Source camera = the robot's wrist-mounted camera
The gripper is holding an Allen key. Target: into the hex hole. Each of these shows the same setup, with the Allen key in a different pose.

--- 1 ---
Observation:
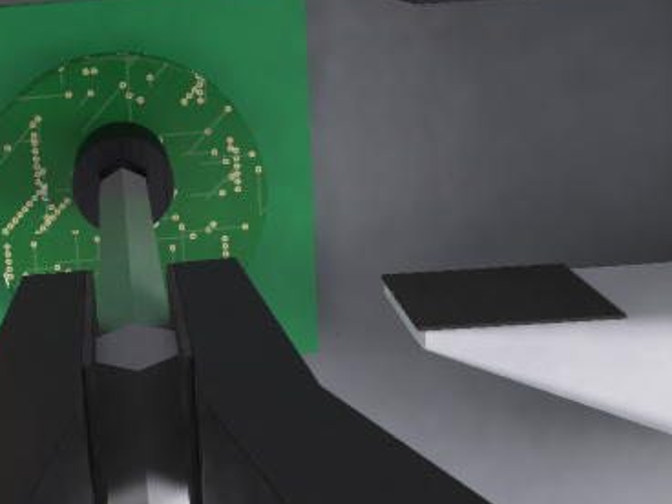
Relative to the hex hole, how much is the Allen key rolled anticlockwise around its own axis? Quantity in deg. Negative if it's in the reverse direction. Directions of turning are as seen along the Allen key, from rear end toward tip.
0

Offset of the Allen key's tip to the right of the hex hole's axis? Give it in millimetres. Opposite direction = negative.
0

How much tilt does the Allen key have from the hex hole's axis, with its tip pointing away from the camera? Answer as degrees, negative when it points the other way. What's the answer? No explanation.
0

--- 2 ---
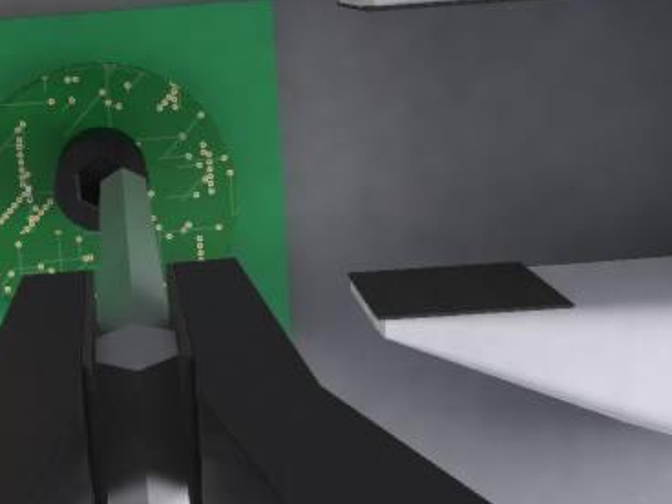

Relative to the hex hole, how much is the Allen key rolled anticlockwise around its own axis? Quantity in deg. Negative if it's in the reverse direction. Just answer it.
0

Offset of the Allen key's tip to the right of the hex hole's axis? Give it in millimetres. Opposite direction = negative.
3

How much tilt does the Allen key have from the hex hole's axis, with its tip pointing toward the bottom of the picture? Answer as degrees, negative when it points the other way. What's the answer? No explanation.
-3

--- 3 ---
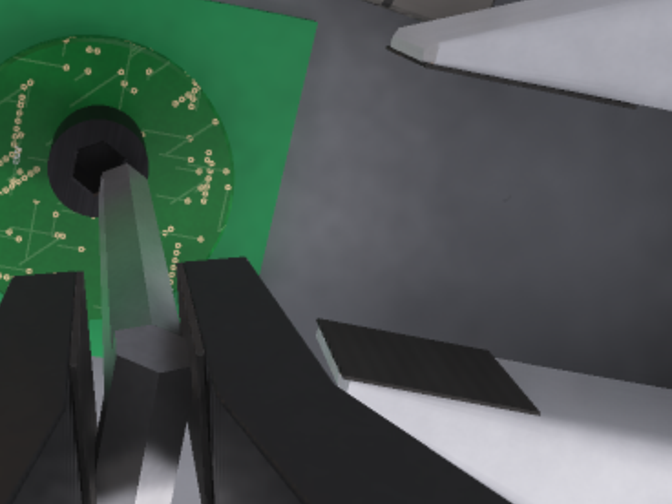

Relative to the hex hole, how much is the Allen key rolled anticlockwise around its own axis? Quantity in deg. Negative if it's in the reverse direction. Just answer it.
1

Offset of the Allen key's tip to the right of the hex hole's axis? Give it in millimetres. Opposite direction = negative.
3

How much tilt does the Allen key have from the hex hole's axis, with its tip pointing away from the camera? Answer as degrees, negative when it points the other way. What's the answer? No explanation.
-1

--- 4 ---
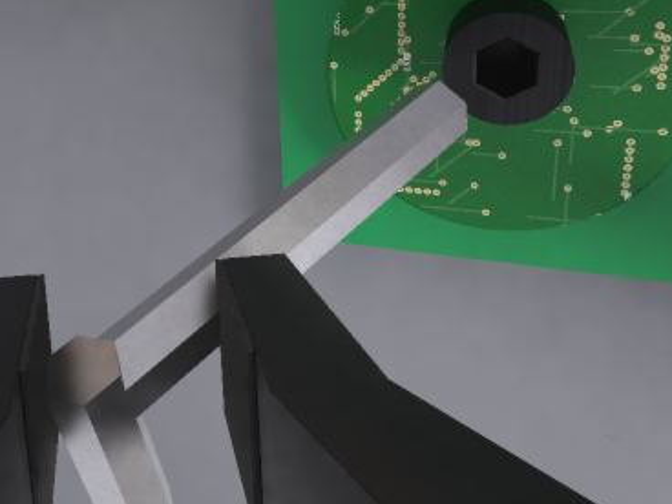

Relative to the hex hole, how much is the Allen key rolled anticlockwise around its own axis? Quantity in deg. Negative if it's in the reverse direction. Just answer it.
0

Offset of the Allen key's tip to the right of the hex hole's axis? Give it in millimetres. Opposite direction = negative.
-7

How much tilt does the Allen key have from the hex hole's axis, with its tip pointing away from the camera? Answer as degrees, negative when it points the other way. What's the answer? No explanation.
-14

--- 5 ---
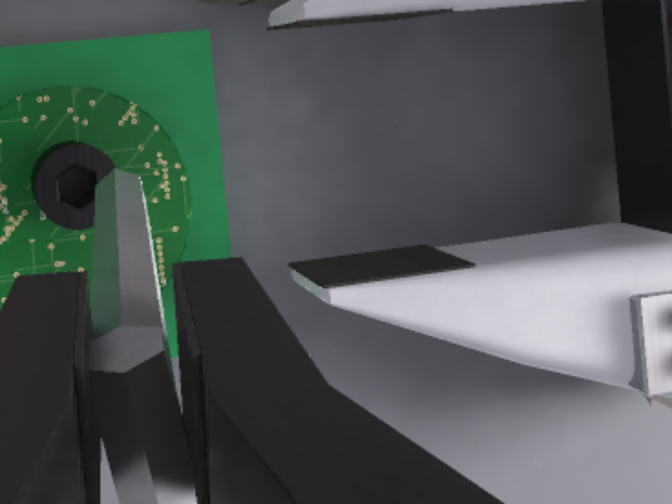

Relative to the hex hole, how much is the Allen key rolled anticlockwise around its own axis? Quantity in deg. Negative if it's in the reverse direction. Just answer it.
9

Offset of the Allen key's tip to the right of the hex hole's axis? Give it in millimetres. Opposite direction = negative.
2

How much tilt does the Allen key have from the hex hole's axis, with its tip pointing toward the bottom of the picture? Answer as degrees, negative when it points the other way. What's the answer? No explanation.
-11

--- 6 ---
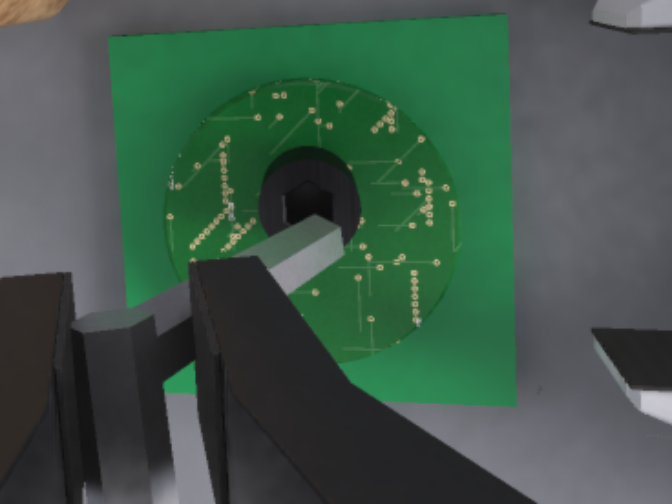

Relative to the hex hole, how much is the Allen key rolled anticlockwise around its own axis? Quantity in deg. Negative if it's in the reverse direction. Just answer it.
7

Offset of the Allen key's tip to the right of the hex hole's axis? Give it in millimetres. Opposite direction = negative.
1

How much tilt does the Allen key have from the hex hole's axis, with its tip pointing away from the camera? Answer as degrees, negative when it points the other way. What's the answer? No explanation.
6

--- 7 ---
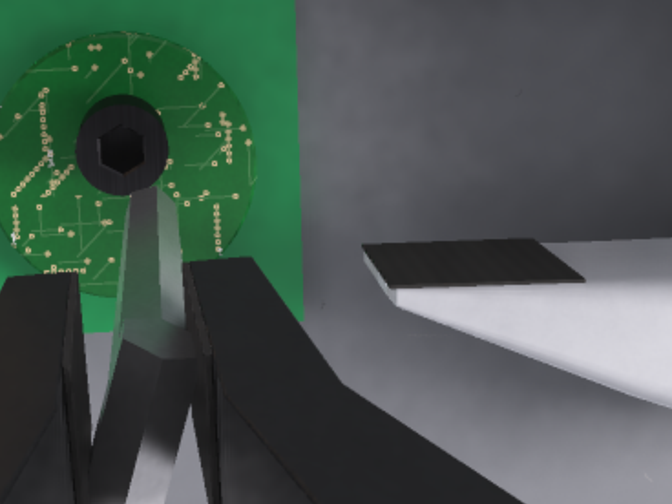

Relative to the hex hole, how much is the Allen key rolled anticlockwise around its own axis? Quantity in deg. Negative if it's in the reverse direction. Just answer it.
-17

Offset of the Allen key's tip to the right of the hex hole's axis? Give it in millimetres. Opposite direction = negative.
4

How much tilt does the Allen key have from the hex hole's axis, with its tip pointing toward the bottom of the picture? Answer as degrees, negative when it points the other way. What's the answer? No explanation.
2

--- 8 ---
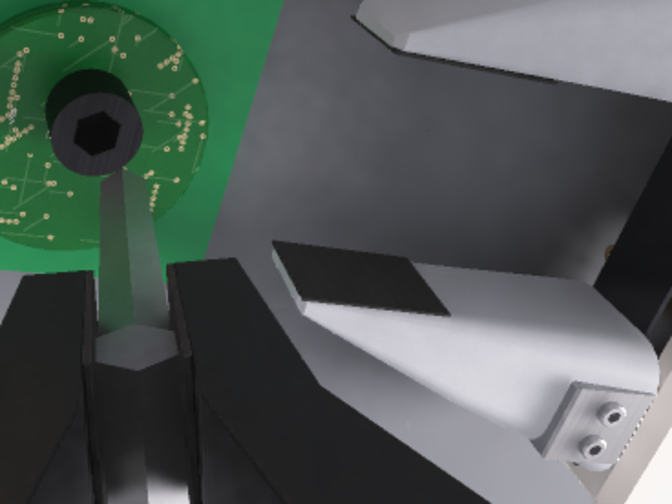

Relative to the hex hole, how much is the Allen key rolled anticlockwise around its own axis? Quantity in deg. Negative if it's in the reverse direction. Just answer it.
16

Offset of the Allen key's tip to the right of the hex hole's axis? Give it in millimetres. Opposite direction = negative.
1

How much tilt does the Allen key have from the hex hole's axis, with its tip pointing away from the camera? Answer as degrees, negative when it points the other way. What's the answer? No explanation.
15
